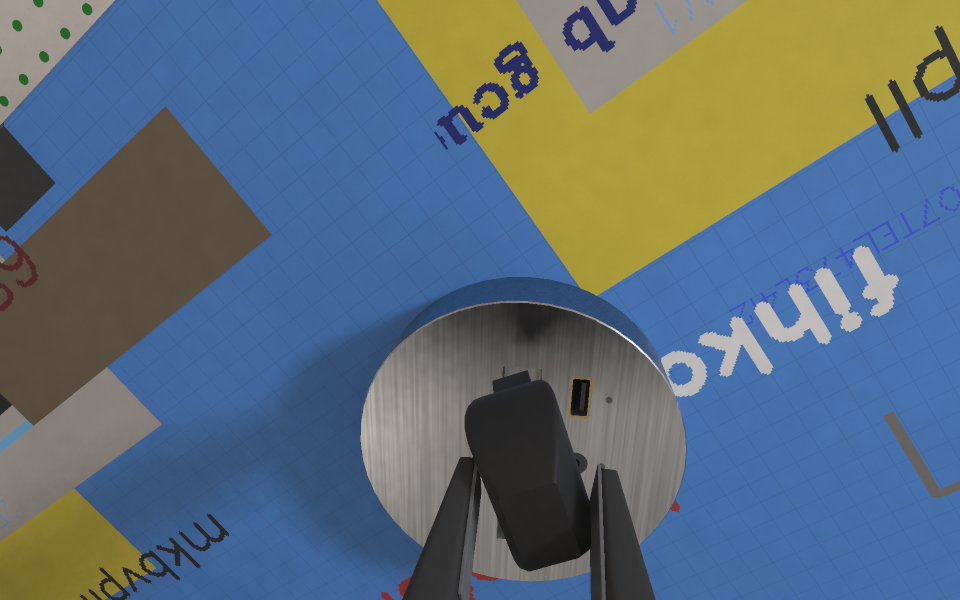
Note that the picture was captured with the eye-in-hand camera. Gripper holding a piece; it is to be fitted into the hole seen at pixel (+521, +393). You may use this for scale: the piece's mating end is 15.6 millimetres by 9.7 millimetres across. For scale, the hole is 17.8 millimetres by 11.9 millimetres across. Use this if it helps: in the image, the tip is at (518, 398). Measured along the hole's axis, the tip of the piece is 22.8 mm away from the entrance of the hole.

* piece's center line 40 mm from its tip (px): (535, 497)
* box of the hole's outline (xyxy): [501, 366, 541, 419]
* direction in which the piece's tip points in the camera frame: [-0.03, -0.34, 0.94]
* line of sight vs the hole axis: 29°
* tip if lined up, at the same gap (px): (517, 433)
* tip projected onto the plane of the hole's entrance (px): (522, 361)
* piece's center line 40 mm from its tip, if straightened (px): (508, 495)
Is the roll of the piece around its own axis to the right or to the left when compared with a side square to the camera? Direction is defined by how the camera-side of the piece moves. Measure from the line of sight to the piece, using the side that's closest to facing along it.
left
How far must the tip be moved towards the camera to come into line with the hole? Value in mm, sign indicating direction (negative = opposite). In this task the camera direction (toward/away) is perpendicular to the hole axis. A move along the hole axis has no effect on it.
-10.9
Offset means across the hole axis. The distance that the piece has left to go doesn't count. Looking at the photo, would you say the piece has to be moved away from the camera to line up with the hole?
Yes
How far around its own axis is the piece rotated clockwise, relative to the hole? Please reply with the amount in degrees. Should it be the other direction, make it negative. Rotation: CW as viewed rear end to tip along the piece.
-19
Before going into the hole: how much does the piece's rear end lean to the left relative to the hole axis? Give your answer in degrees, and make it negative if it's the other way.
-8
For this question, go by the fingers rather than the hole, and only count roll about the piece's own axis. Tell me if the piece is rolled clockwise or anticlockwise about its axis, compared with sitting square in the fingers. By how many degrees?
anticlockwise, 19°
